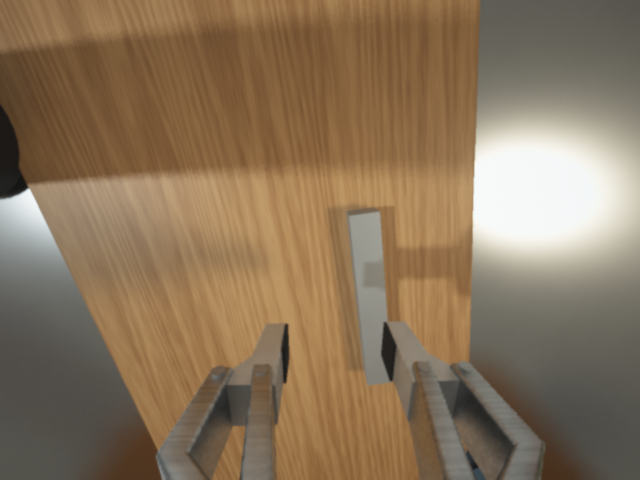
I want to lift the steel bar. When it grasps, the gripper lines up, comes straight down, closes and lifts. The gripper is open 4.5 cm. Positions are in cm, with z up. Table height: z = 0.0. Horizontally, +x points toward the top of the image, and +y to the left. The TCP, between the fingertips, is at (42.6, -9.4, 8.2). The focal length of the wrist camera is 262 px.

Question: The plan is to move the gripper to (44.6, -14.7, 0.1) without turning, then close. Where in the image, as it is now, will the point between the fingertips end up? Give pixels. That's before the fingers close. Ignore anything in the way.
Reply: (397, 244)

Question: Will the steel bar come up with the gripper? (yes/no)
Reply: no

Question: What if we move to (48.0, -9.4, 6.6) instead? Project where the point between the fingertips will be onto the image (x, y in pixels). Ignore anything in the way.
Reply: (335, 222)

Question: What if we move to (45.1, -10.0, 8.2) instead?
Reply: (349, 292)

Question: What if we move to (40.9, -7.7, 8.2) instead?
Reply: (300, 368)

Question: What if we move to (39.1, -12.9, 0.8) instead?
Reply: (370, 312)
